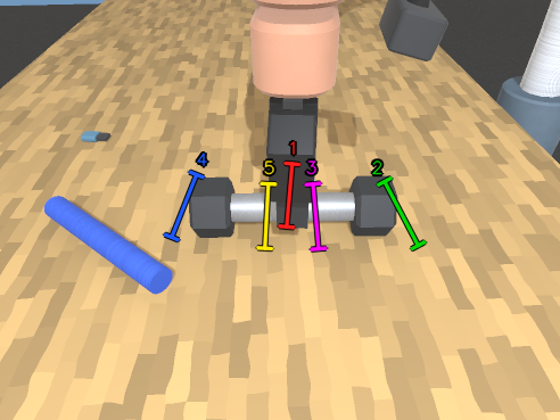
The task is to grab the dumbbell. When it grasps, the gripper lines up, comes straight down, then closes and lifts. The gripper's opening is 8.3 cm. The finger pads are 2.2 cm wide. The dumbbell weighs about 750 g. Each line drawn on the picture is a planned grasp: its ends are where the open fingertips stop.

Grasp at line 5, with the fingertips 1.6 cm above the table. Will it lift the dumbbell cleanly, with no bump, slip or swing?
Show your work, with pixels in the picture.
Open fingertips: [264, 248] and [268, 183]
Way in: clear.
The fingers overlap it by 1.8 cm from their tips.
Width at the pads: 2.3 cm
Once gripped, the pads press on it head-on.
Weight: about 750 g
Center of mass: [292, 207], 2.2 cm horizontally from the middle of where it's gripped
The pads can hold that.
Answer: Yes.
